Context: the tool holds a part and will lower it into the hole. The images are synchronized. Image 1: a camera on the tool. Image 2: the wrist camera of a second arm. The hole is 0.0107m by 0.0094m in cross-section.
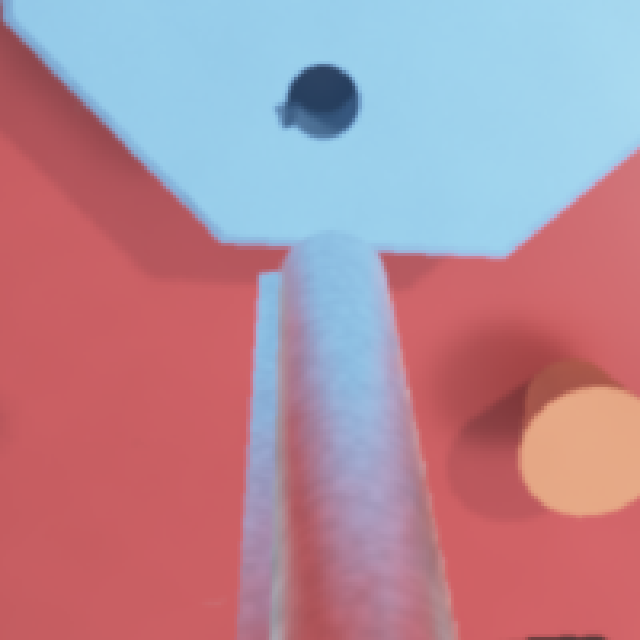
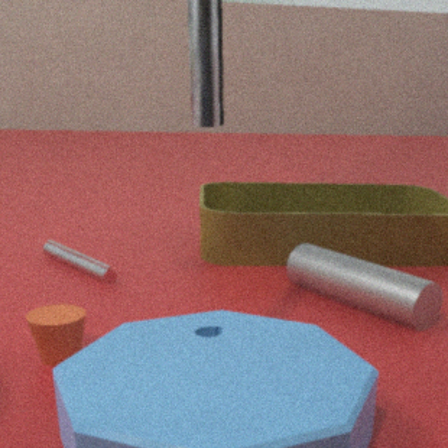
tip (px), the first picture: [332, 283]
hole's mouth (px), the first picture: [323, 102]
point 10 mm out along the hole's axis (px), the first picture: [323, 120]
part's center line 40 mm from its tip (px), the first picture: [355, 559]
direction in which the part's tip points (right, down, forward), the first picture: [-0.05, -0.47, 0.88]
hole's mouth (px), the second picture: [208, 331]
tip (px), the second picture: [205, 125]
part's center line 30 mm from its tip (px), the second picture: [202, 13]
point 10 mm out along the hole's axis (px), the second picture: [208, 304]
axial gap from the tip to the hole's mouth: 6.76 cm
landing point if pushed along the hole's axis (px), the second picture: [208, 332]
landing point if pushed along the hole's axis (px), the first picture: [326, 96]
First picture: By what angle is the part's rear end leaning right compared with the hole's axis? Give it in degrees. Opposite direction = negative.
1
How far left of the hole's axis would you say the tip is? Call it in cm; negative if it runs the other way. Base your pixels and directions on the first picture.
-0.05
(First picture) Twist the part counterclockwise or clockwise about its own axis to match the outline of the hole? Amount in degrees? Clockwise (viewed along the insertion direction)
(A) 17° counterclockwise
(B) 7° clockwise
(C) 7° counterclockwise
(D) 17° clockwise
A
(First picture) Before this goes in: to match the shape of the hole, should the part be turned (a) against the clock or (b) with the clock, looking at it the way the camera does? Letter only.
a
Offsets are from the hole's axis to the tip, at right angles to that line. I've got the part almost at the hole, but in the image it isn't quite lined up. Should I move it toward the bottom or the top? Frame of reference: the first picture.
bottom
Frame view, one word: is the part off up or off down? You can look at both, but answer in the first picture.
up
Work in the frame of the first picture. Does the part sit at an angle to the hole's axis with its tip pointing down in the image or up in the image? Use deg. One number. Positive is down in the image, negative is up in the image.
0
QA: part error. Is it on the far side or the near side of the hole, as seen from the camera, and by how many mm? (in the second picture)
Near side, 0.8 mm
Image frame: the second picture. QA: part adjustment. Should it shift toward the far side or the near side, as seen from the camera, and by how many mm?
Far side, 0.8 mm
